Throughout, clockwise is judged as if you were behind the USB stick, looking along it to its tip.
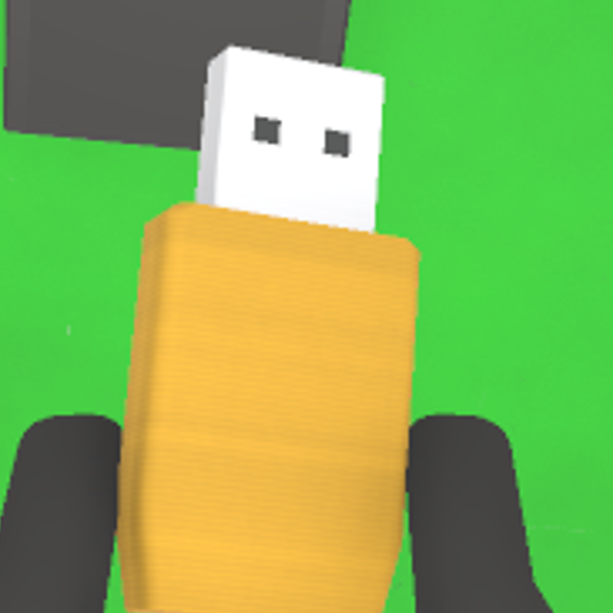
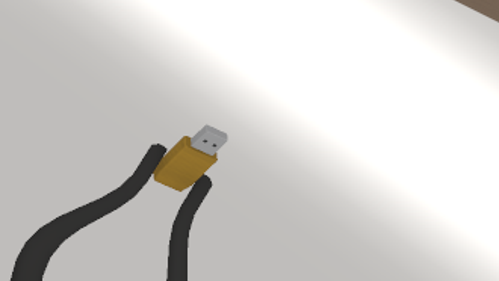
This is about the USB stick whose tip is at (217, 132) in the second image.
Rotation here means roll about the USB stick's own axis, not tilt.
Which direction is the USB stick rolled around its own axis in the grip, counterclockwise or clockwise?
clockwise
